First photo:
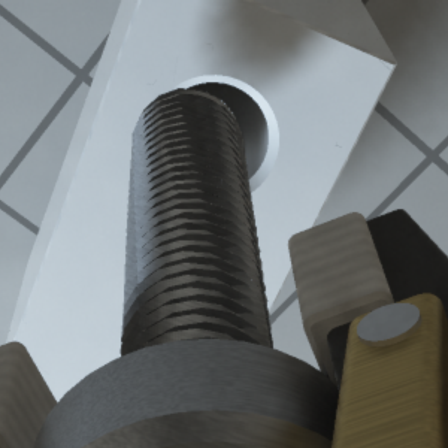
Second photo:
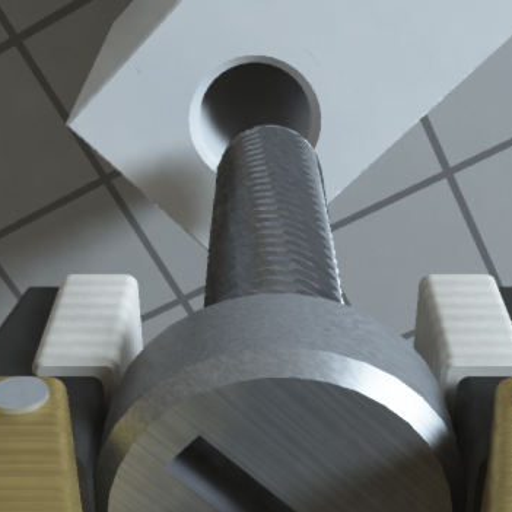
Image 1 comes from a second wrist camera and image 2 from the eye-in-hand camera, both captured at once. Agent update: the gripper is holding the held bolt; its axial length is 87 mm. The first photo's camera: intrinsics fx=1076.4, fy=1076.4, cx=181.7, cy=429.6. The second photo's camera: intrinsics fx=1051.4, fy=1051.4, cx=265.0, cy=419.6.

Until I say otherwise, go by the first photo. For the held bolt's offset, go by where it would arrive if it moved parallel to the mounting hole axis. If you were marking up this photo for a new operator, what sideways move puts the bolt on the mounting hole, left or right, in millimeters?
Right, 4 mm

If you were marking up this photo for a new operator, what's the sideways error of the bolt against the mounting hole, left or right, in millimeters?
Left, 4 mm

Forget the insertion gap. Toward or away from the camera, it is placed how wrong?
Too much toward the camera

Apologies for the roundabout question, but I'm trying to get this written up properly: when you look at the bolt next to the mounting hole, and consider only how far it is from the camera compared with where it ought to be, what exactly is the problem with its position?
It's too close to the camera

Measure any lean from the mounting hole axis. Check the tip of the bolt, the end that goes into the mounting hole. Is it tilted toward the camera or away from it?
Toward the camera

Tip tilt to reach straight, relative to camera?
3.1° away from the camera.
